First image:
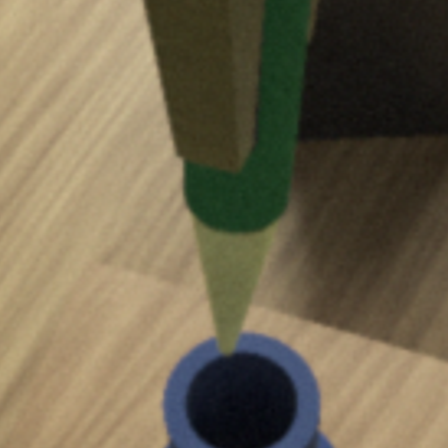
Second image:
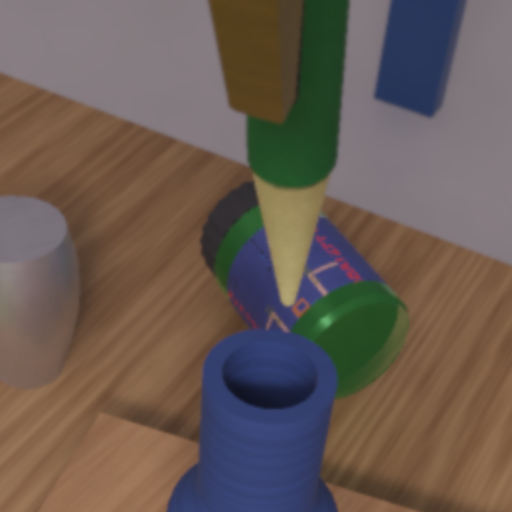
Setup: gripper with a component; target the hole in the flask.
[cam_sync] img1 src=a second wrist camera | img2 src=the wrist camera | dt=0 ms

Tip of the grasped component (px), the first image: (226, 347)
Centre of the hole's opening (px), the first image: (241, 402)
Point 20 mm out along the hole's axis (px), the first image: (236, 340)
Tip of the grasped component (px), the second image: (288, 300)
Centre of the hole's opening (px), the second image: (270, 374)
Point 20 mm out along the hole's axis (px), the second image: (281, 280)
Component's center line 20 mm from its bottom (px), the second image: (290, 206)
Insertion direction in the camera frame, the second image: [-0.07, 0.65, 0.76]
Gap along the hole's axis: 16.8 mm
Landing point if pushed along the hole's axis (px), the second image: (278, 377)
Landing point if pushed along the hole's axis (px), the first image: (231, 399)
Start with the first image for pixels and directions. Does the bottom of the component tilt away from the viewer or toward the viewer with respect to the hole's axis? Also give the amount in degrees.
9.8 degrees toward
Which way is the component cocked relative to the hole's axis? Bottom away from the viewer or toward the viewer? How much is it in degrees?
9.8 degrees toward
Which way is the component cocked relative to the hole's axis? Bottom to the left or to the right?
Left
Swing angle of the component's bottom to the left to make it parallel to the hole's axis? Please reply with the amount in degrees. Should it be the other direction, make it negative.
-5.5
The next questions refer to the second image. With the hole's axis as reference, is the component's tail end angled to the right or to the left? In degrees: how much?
3.7 degrees left
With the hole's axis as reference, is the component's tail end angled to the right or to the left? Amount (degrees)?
3.7 degrees left
